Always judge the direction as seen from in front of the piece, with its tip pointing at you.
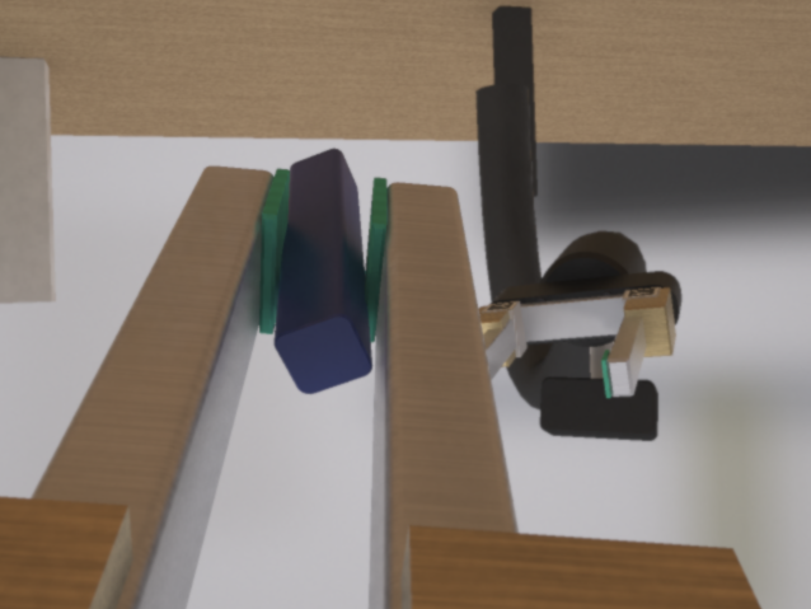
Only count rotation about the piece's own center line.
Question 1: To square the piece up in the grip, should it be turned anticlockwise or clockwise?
anticlockwise
